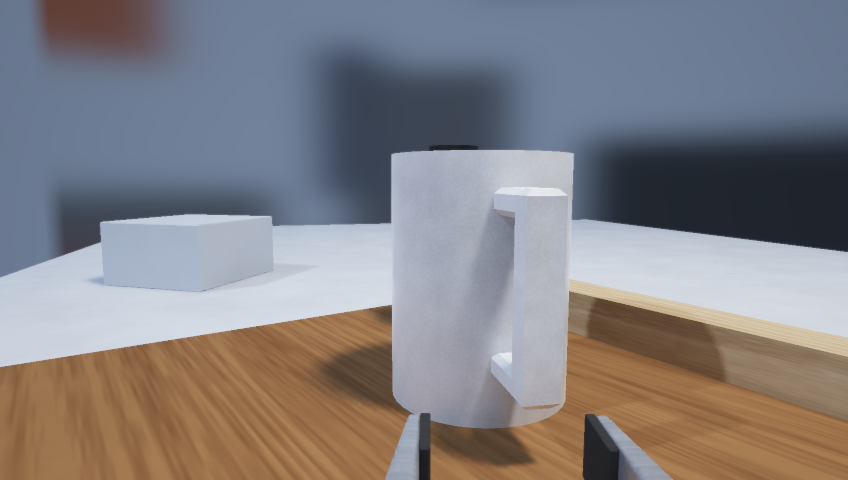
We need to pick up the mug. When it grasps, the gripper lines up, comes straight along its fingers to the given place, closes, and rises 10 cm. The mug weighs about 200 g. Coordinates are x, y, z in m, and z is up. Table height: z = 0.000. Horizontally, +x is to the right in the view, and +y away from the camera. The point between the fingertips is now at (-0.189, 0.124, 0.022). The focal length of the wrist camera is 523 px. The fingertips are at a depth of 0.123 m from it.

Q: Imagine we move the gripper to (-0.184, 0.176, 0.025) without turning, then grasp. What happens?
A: It's held firmly, and lifts cleanly.

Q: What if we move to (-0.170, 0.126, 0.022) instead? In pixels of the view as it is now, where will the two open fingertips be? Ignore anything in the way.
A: (509, 438) and (659, 440)

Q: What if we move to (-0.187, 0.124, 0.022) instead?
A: (439, 443) and (592, 445)
